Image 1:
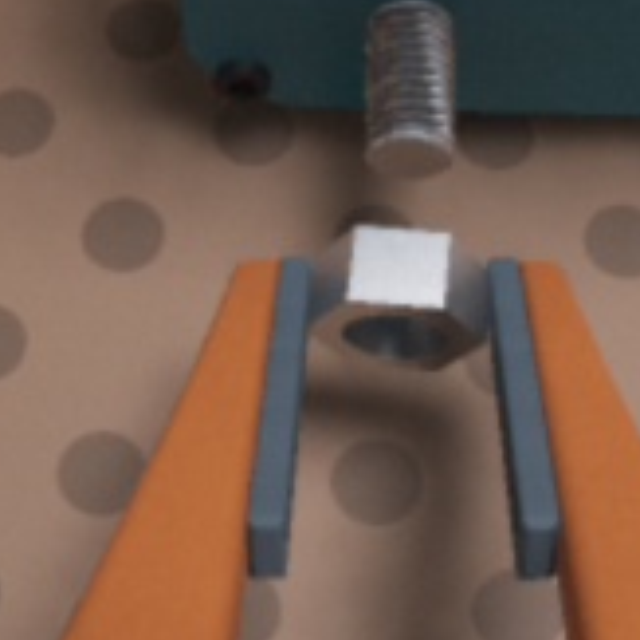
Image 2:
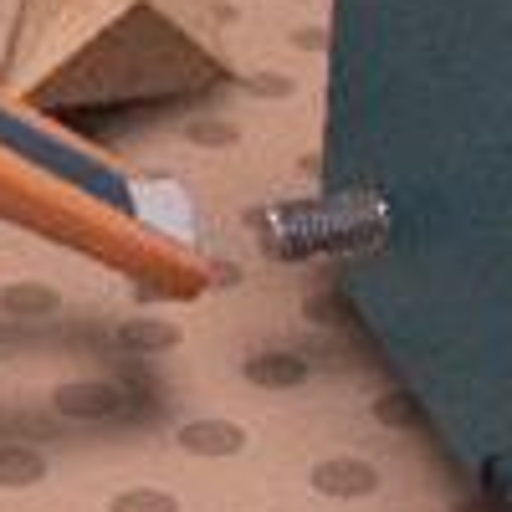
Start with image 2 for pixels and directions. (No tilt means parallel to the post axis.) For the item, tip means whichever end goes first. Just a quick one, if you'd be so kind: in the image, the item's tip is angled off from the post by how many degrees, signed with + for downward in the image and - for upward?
+3°
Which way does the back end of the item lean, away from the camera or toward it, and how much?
Away from the camera, 4 degrees.
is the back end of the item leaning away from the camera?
yes
